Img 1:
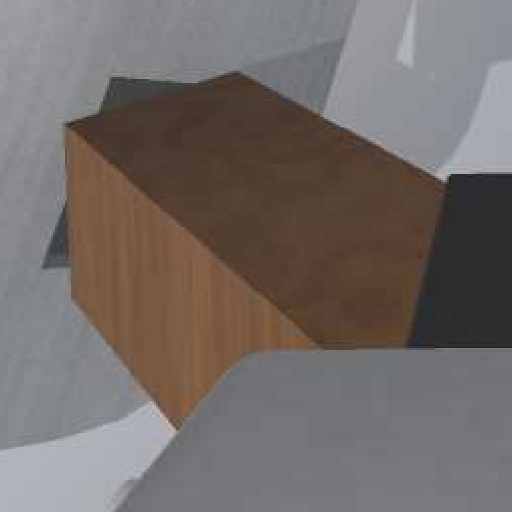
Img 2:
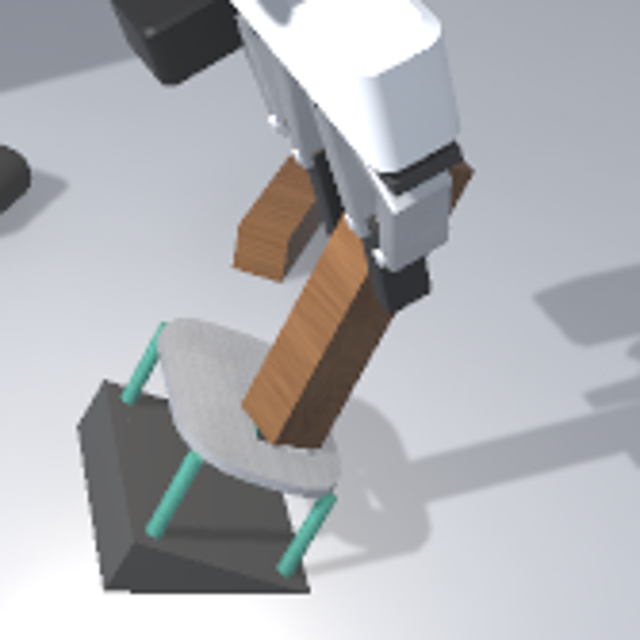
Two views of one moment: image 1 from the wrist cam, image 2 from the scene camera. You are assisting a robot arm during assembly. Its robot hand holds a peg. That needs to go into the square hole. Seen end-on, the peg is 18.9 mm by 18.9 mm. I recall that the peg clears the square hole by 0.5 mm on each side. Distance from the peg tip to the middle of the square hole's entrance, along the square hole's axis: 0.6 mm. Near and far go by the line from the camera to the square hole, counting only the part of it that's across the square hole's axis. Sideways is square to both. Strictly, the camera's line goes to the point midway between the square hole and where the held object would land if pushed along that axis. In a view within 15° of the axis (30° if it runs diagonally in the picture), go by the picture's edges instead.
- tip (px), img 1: (159, 177)
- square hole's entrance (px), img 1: (166, 172)
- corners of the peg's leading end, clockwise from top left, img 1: (63, 123), (237, 70), (242, 224), (71, 298)
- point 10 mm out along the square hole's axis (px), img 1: (203, 205)
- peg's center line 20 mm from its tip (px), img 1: (240, 243)
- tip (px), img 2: (280, 426)
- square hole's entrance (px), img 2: (281, 428)
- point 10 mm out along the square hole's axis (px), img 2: (297, 402)
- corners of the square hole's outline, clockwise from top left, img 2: (246, 399), (305, 417), (317, 458), (257, 439)
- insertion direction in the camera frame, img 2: [-0.42, 0.84, 0.34]
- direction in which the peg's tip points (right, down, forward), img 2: [-0.42, 0.86, 0.31]
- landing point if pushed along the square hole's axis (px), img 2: (279, 428)
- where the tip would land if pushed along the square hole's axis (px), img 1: (157, 175)
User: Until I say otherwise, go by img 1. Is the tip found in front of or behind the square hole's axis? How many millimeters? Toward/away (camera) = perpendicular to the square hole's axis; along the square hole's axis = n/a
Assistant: in front, 0.6 mm
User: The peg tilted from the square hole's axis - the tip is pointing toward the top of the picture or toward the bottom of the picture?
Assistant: down
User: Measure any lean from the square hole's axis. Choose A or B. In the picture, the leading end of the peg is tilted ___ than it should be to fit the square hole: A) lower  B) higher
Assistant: A
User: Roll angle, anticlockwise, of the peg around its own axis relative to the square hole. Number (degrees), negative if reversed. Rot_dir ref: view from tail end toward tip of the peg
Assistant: 22
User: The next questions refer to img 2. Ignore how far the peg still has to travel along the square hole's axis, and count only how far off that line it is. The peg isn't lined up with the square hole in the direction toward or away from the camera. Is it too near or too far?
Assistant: Too near
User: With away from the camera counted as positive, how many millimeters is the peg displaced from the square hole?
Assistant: -0.8 mm
